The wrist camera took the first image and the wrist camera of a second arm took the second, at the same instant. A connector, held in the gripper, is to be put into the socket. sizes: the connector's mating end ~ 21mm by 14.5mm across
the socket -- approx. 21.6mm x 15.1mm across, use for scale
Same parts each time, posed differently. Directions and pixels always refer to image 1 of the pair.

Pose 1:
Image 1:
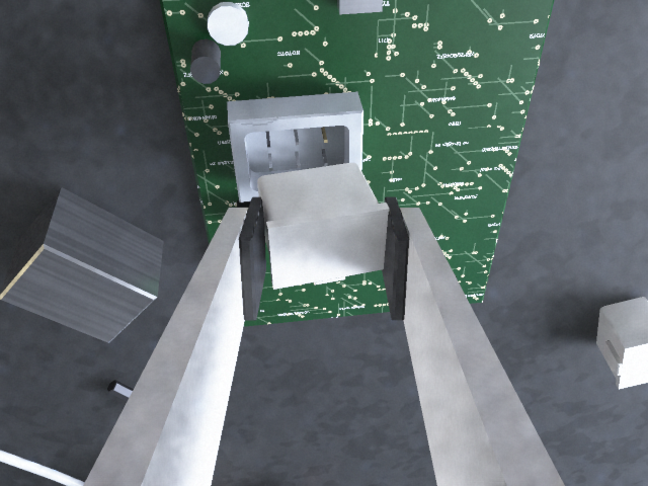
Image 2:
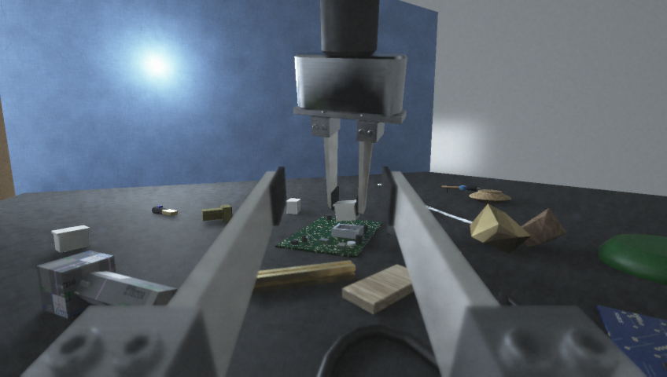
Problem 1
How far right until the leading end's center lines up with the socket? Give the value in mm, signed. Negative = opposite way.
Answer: -1
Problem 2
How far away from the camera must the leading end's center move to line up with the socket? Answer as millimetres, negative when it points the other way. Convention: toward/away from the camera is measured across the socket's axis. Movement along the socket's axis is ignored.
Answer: -5
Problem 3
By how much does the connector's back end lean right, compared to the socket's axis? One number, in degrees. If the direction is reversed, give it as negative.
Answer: +8
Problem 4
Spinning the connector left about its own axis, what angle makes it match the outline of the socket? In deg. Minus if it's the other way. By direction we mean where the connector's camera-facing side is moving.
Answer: +1
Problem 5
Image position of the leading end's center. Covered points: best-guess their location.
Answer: [309, 197]

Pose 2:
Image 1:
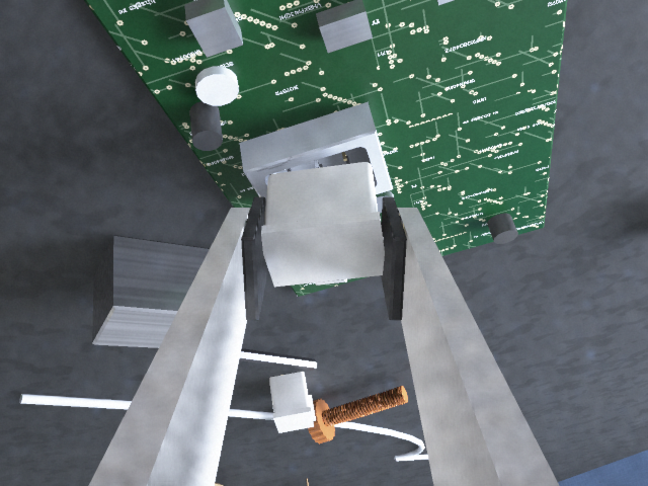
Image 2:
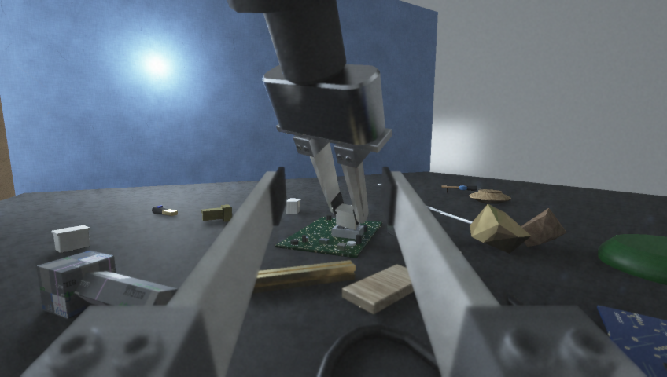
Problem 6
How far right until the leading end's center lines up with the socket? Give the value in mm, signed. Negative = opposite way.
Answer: 0
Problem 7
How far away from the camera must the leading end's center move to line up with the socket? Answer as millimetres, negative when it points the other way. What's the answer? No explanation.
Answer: 0
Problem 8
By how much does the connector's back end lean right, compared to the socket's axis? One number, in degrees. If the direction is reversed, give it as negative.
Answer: -8
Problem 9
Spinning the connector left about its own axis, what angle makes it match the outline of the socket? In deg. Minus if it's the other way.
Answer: +7
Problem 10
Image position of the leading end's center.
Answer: [324, 194]

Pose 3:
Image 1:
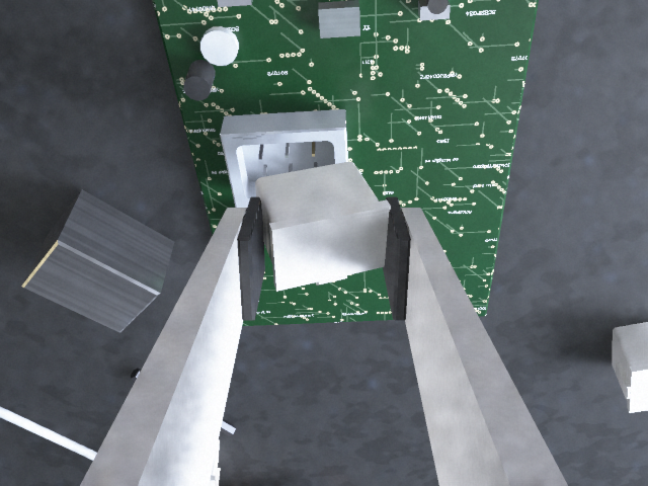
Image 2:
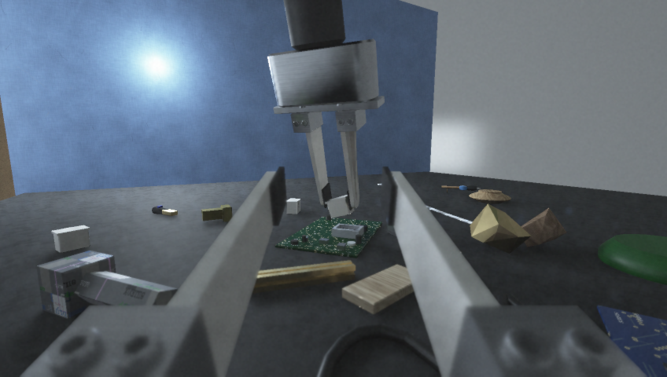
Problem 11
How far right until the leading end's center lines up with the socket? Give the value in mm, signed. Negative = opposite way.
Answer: -4
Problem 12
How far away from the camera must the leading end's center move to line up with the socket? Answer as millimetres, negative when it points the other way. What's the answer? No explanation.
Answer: +3
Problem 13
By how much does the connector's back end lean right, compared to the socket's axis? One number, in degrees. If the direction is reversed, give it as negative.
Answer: +18
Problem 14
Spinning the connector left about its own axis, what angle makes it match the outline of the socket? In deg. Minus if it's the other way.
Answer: +4
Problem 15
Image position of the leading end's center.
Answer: [306, 197]

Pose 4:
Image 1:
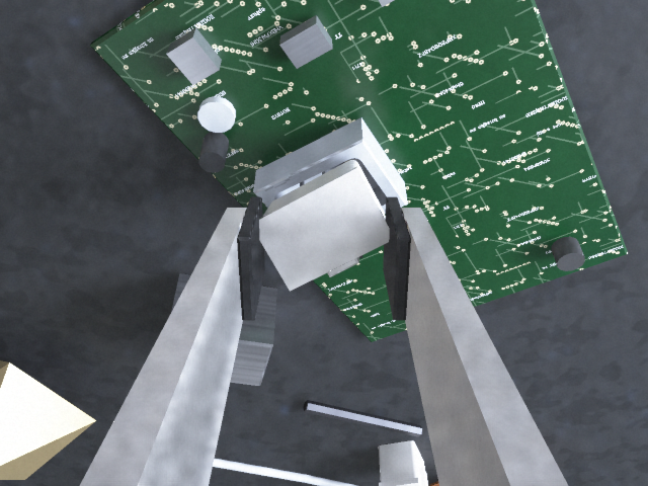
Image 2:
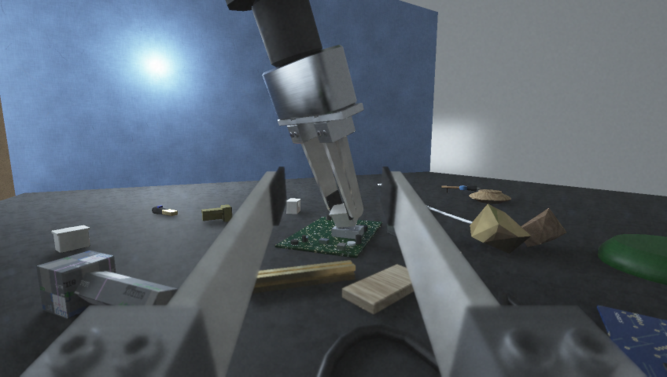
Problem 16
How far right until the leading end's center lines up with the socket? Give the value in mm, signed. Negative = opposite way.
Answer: +1
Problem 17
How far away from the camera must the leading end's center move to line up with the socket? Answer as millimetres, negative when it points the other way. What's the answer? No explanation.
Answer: +2
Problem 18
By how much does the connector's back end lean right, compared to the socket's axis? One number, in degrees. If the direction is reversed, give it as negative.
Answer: -3
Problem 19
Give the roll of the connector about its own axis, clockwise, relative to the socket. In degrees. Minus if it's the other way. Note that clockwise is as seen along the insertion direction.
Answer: +2
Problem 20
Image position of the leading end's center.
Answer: [327, 210]

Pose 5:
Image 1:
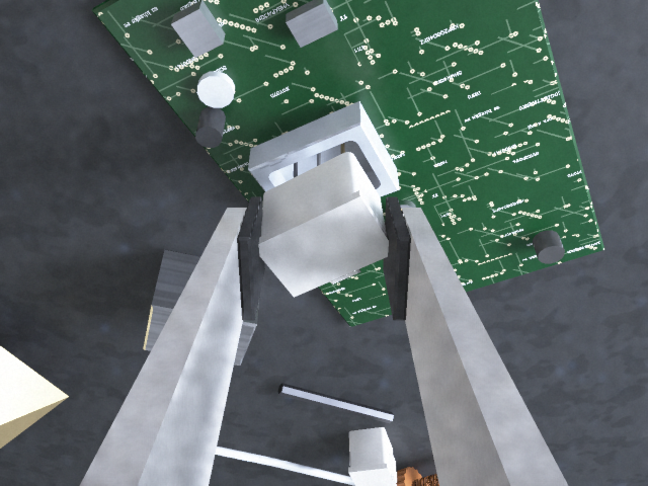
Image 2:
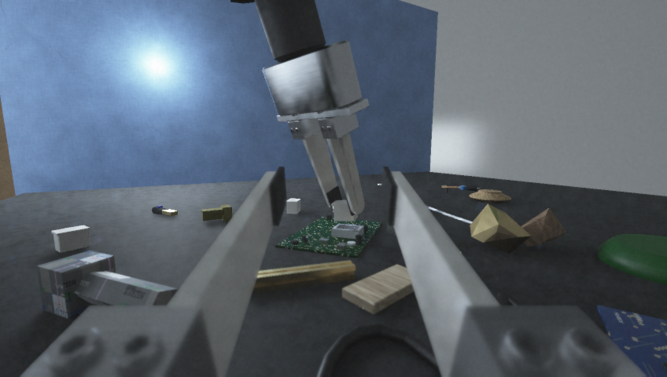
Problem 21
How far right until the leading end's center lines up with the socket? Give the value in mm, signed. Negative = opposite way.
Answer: +1
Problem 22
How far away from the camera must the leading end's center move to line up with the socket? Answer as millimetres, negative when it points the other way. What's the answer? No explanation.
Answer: +3
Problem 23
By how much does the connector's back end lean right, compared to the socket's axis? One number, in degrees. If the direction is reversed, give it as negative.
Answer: +2
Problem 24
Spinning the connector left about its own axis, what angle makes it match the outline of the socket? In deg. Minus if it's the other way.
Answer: -2
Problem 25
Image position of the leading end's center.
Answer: [322, 197]
